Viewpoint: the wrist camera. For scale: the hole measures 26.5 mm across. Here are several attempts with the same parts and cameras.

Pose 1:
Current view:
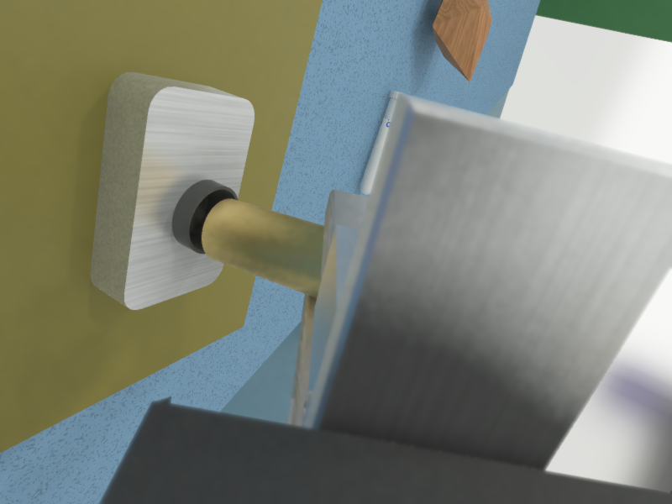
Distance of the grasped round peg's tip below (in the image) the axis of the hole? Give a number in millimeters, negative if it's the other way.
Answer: 1.4

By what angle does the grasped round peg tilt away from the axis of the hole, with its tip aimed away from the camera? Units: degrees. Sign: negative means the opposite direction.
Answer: 4

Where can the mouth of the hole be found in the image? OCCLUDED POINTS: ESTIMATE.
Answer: [214, 220]

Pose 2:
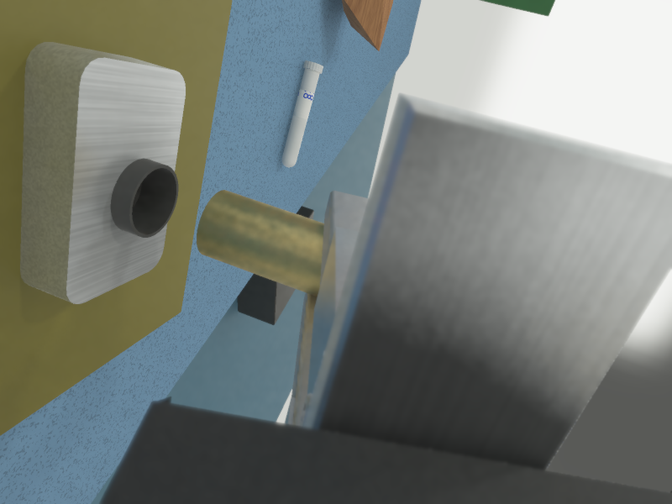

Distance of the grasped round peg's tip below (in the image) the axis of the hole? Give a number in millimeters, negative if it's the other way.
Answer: 0.0

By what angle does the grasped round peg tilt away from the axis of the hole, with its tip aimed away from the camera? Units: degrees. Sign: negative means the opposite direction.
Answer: 0

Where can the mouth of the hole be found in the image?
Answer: [155, 201]

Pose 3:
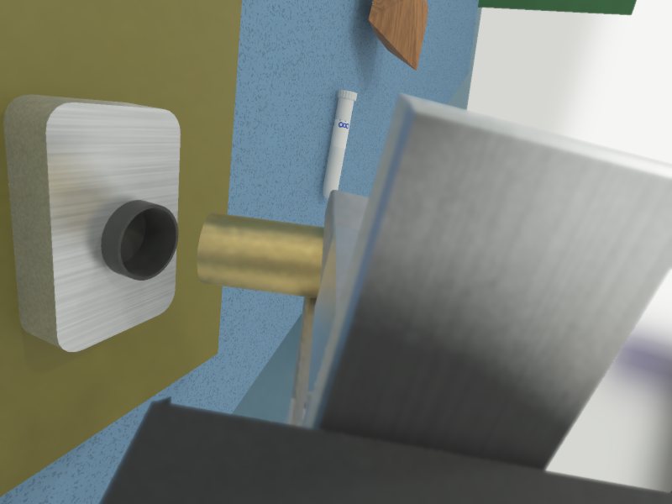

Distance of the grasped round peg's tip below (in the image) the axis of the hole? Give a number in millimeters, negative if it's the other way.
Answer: -4.6

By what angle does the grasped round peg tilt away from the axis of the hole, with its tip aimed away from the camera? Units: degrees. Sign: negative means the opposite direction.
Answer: -20

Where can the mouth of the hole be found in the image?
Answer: [150, 242]

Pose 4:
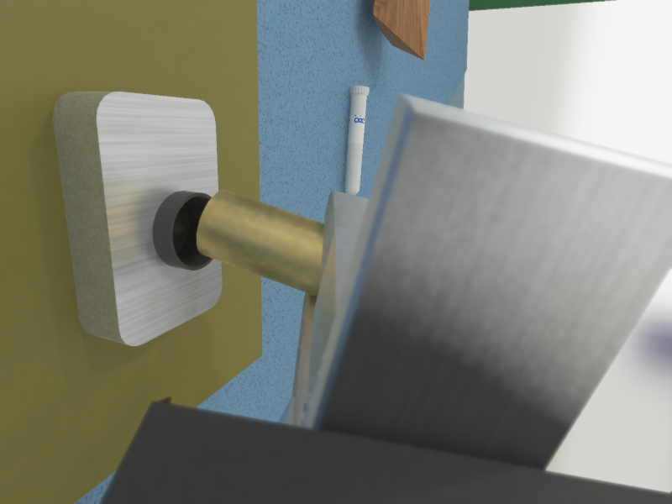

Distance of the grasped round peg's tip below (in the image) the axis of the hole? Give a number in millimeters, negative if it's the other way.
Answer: -4.2

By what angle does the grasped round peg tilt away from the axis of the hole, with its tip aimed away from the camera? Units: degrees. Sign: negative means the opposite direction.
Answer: -13

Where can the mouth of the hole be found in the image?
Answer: [198, 231]

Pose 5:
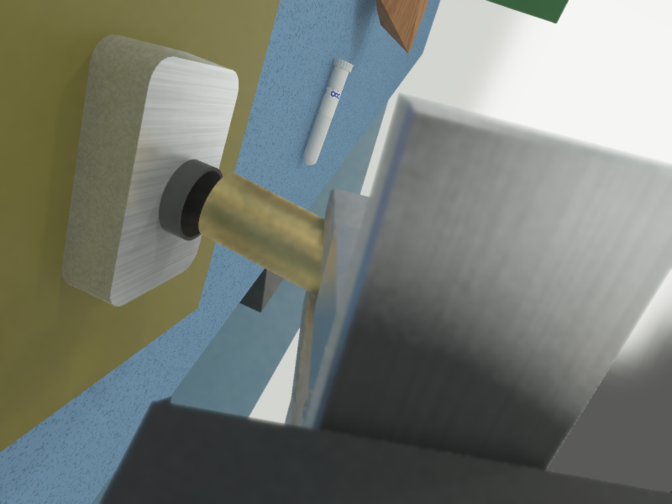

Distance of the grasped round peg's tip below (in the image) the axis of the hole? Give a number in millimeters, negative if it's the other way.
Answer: -2.6

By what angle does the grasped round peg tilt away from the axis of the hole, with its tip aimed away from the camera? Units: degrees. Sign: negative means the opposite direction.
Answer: -2

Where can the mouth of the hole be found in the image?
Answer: [202, 204]

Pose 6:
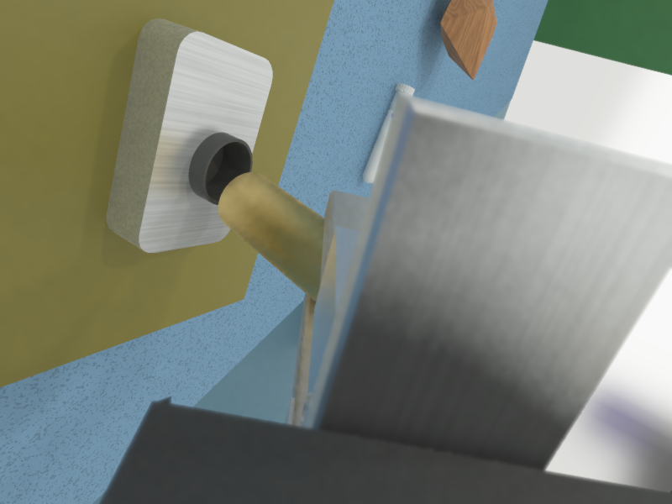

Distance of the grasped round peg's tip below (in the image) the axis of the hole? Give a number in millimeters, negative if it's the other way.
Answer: 7.5

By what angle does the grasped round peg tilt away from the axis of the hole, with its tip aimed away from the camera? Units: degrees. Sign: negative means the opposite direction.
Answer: 12

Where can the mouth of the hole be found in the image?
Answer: [229, 172]

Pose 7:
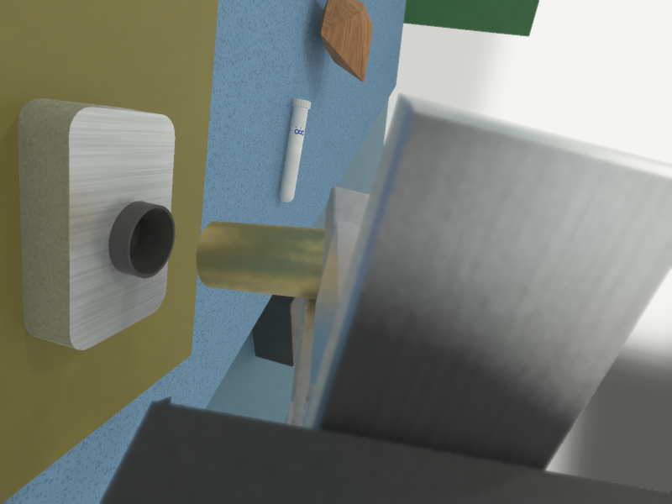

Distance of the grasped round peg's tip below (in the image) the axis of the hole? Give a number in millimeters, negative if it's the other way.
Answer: -0.8

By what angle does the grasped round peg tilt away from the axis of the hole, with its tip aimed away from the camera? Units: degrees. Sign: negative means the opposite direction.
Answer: 3

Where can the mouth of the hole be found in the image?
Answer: [153, 241]

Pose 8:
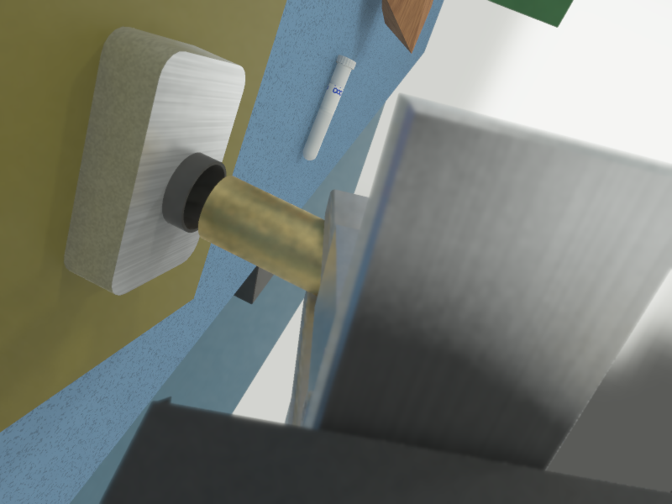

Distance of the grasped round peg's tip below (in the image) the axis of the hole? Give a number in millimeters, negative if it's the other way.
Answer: 1.2

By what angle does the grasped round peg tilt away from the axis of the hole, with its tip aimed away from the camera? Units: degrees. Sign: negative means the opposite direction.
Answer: 0

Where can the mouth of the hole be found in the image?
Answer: [205, 197]
